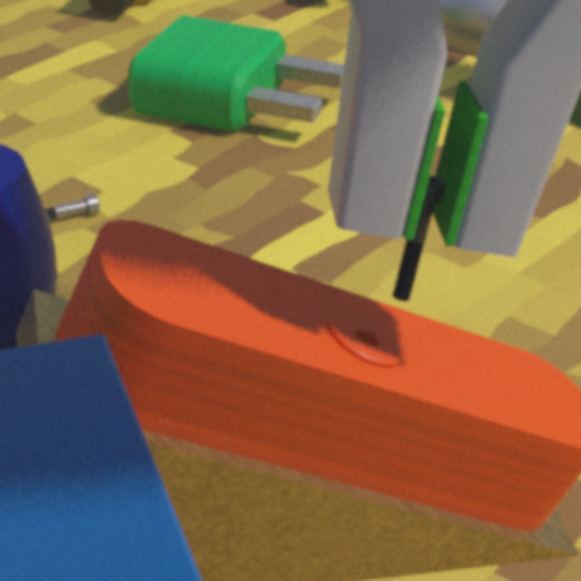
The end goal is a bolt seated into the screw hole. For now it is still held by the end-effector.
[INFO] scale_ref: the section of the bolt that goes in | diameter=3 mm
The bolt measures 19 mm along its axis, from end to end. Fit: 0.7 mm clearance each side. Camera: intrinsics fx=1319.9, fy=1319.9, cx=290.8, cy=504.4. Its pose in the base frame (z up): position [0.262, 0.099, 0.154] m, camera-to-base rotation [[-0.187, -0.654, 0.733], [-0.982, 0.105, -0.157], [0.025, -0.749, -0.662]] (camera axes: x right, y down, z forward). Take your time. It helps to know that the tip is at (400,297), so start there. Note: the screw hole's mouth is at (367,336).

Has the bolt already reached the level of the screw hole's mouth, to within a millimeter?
No
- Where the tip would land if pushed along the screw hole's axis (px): (375,339)
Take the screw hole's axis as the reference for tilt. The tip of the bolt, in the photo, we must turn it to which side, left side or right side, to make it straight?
left
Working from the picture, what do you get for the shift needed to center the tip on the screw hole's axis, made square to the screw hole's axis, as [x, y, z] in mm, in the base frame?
[0.2, 1.3, 0.6]
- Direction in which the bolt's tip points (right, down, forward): [-0.19, 0.83, 0.53]
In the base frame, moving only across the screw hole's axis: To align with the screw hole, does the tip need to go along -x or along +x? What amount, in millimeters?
0 mm
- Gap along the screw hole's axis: 8 mm
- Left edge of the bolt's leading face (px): (391,295)
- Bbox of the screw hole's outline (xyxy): [355, 327, 379, 345]
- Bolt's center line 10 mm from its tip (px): (416,236)
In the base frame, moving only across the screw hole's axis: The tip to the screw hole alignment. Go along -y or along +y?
+y
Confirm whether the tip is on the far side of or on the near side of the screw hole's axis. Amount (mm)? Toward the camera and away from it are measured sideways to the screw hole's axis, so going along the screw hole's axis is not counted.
1 mm to the far side
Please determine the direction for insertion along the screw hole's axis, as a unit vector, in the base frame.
[0.00, 0.42, -0.91]
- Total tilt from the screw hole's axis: 16°
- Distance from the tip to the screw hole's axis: 1 mm
